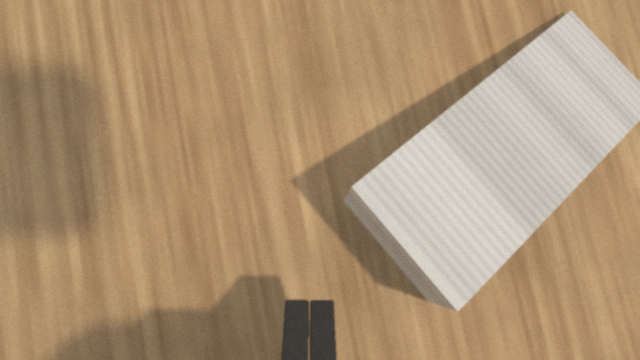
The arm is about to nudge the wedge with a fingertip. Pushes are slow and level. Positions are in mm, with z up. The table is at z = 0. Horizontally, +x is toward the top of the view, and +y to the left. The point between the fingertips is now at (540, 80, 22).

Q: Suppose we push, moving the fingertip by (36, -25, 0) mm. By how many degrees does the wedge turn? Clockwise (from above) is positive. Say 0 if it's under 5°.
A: 15

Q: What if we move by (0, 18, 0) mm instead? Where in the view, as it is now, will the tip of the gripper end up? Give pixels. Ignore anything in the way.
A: (229, 321)
